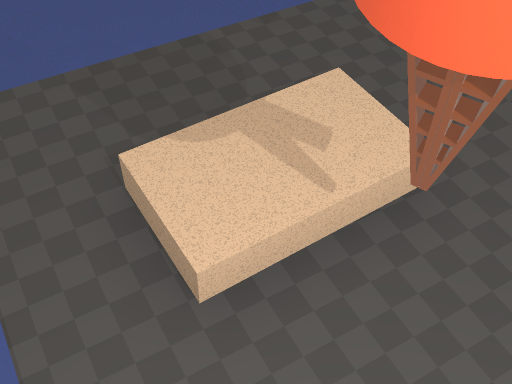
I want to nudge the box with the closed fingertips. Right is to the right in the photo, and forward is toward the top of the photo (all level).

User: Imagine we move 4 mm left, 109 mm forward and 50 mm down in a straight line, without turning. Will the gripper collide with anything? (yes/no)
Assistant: no
